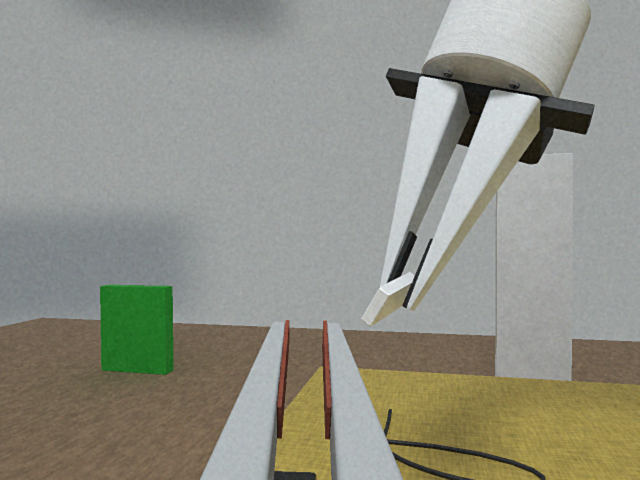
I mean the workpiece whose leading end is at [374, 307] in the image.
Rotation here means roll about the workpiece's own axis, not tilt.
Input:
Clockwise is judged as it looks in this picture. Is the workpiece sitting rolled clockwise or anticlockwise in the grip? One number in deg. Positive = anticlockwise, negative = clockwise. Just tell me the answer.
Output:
-14
